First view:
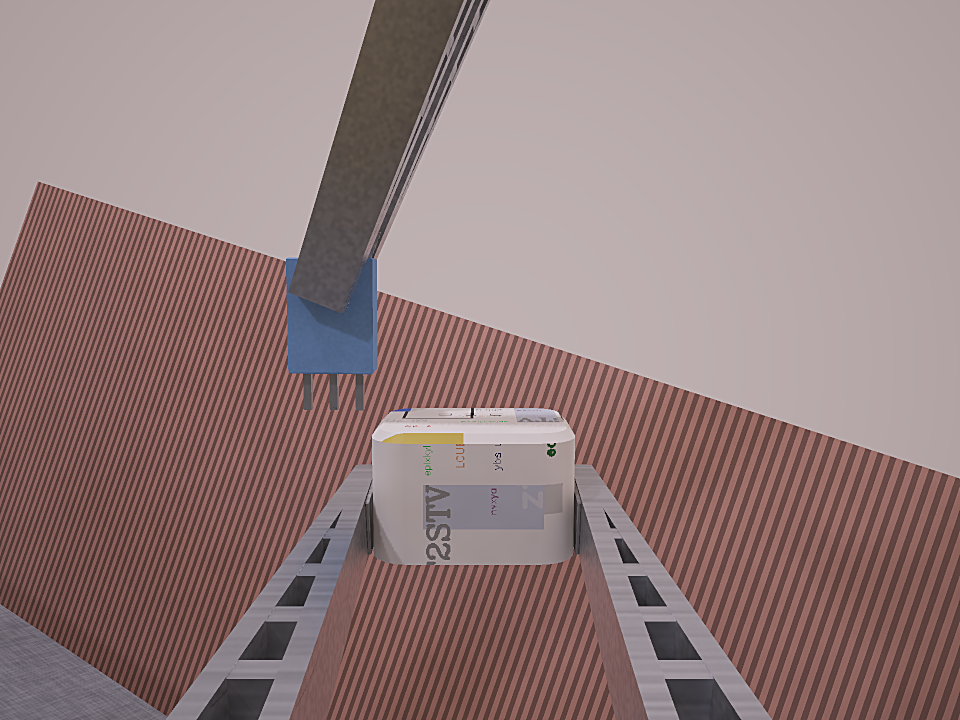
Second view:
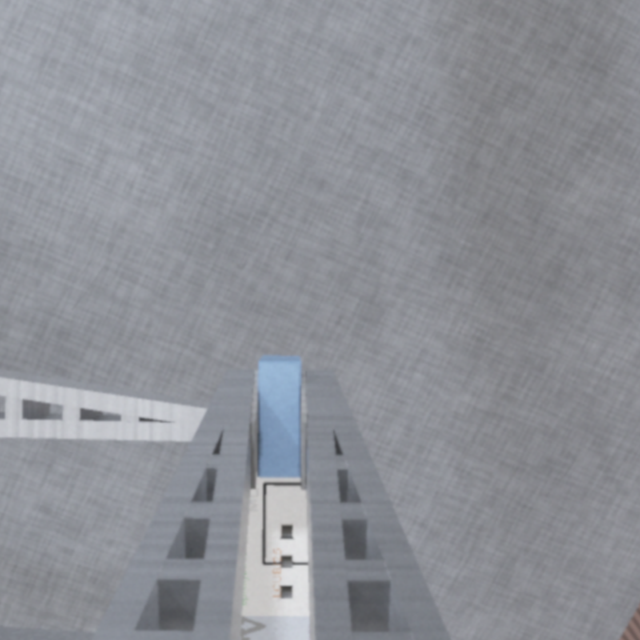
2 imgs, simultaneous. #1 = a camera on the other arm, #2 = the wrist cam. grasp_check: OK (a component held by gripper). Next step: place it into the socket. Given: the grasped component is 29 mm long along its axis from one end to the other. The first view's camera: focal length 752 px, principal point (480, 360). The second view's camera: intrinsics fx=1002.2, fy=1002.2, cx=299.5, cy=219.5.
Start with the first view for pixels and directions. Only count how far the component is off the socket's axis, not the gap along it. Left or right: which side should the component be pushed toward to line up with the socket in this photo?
right

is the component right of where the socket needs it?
no
